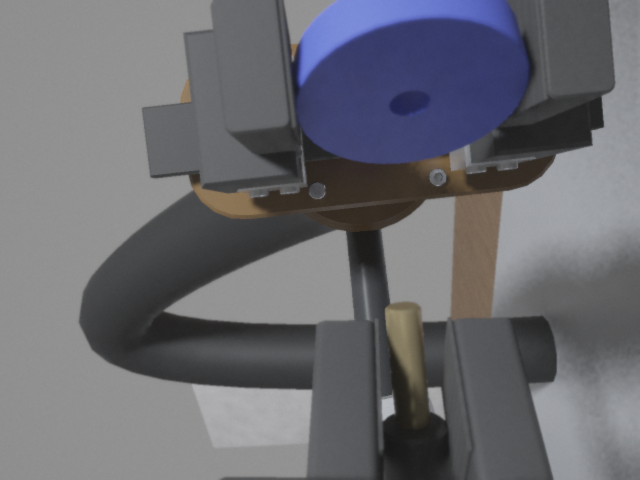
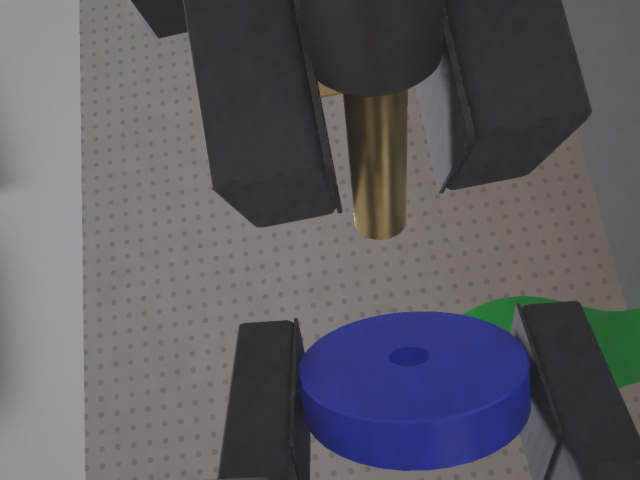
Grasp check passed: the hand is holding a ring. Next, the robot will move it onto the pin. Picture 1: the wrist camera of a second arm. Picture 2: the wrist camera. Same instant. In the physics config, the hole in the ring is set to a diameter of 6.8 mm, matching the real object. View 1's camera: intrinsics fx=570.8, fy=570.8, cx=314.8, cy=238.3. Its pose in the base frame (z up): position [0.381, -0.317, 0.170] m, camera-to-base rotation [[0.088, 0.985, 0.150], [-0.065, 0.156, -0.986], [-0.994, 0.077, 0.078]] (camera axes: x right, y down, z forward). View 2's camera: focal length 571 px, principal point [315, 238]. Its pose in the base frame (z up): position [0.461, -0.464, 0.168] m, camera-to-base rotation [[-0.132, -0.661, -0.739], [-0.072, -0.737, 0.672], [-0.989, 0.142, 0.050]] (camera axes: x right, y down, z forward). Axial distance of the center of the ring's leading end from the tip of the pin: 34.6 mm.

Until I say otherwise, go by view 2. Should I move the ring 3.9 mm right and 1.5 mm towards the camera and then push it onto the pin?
Not yet. That move goes the wrong way. Swing the ring's rear end 5 degrees left and 32 degrees away from the camera, pivoting on its leading end. Shift the ring 3.9 mm left and 1.5 mm towards the camera. Then slide it straight on.
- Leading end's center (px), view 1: [409, 103]
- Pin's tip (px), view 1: [402, 305]
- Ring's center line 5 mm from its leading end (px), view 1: [406, 79]
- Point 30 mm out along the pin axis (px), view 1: [387, 134]
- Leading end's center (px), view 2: [409, 356]
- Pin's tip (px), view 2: [380, 222]
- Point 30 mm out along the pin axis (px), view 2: [385, 349]
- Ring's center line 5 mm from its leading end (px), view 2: [411, 382]
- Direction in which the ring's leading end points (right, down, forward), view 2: [-0.13, -0.96, -0.26]
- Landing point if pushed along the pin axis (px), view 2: [412, 213]
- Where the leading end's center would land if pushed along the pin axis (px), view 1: [426, 305]
